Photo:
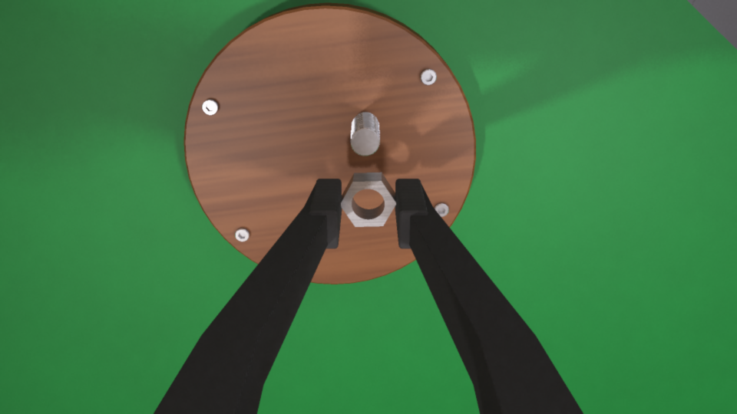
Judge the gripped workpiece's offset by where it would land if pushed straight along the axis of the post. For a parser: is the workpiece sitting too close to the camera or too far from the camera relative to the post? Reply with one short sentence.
It is too far from the camera.

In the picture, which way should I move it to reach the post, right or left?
left

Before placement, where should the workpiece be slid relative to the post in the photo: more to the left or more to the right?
It should be slid more to the left.

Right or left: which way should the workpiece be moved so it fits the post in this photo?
left
